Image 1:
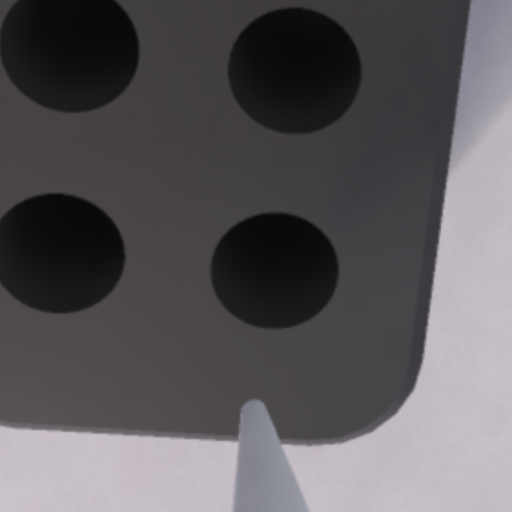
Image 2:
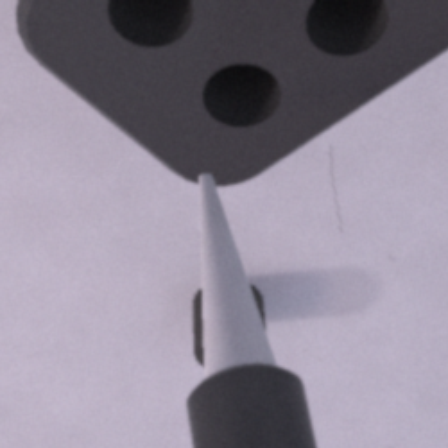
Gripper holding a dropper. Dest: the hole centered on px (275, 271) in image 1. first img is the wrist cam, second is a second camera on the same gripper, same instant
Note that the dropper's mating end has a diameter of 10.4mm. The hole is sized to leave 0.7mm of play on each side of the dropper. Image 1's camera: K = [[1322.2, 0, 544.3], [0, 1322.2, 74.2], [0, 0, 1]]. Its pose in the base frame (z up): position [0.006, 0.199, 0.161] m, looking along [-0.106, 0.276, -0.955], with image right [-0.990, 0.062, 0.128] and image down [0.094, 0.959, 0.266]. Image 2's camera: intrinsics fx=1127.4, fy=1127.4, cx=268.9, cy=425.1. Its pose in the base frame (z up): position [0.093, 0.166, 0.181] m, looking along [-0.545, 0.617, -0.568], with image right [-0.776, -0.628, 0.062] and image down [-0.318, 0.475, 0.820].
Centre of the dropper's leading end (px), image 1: [253, 410]
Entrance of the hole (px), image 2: [241, 96]
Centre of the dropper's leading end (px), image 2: [205, 178]
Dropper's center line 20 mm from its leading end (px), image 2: [225, 289]
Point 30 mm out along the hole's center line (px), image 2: [252, 241]
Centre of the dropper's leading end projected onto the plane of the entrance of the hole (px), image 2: [203, 121]
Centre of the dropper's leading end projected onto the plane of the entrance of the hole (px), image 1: [264, 343]

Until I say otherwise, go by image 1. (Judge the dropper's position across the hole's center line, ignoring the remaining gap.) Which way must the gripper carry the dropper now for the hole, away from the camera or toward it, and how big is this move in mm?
Toward the camera, 7.5 mm.

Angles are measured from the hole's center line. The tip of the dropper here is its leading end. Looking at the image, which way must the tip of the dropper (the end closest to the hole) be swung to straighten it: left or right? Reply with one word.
right

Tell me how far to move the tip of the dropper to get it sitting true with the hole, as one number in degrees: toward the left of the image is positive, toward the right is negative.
-9°

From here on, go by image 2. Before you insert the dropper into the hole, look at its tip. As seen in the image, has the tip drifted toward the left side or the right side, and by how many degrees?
The left side, 6 degrees

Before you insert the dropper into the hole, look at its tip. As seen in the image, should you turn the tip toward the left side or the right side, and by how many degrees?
The right side, 6 degrees

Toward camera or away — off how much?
4.4 mm away from the camera.

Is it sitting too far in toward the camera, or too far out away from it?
Too far out away from it
